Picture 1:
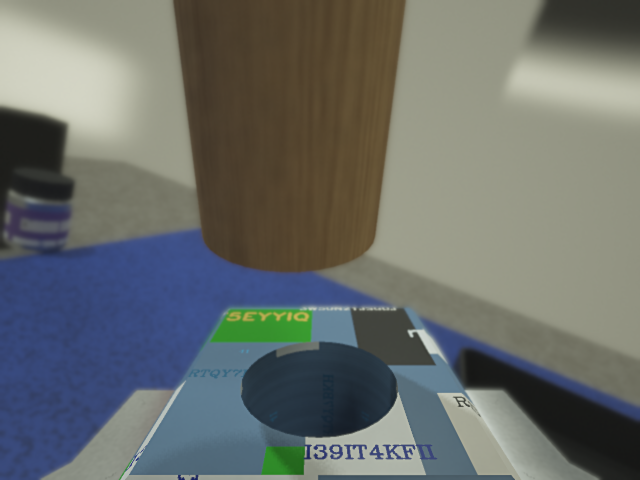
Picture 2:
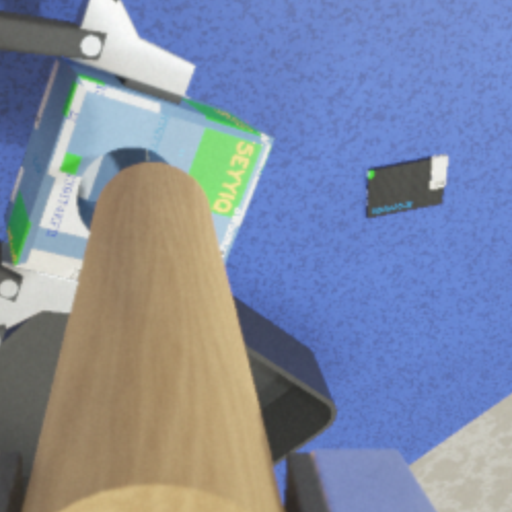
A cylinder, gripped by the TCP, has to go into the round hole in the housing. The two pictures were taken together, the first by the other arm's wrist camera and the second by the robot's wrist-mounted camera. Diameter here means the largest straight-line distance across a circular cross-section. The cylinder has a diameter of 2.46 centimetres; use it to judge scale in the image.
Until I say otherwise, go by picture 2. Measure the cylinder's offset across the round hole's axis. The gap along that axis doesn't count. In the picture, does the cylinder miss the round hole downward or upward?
It misses upward in the picture.
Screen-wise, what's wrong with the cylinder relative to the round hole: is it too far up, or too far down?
It's too far up on the screen.
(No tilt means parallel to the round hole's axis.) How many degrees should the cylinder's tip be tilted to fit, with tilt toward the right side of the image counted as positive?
-15°
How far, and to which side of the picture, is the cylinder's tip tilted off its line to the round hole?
15° to the right
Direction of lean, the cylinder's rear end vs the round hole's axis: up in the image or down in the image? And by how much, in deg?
Up, 3°
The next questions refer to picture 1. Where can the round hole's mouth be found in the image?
[319, 379]
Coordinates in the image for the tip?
[290, 226]
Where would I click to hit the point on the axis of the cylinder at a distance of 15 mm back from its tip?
[291, 118]
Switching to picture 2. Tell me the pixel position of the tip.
[152, 218]
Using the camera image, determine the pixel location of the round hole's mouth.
[128, 197]
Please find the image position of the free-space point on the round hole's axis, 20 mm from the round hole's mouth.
[149, 227]
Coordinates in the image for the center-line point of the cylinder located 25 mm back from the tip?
[152, 264]
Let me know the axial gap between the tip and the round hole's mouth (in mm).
27 mm
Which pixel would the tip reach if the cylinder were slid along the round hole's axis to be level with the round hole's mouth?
[124, 179]
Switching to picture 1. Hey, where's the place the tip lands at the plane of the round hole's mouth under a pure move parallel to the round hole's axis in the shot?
[293, 389]
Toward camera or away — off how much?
2 mm toward the camera.
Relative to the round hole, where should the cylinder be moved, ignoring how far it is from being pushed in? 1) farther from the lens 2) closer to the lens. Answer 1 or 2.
1
